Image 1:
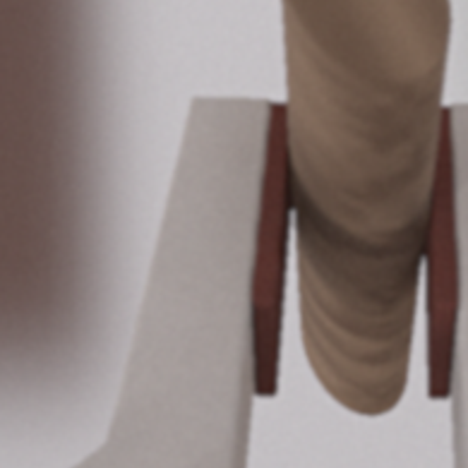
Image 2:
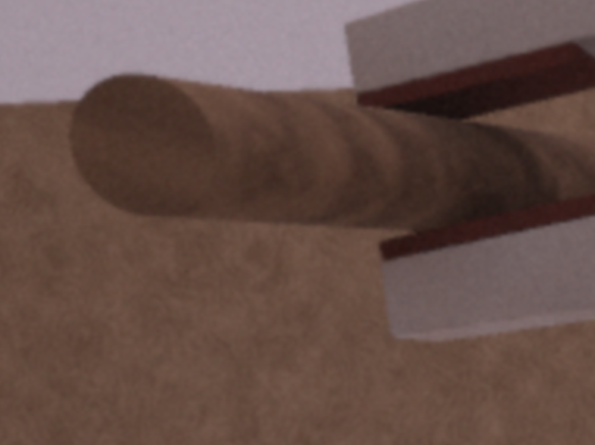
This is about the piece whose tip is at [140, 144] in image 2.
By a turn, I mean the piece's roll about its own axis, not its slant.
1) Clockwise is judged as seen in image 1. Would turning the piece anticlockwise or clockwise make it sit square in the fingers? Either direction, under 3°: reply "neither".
Clockwise
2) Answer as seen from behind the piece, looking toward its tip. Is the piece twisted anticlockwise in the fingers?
Yes
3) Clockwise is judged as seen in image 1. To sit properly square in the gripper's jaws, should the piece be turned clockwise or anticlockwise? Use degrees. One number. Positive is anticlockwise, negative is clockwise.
-26.7
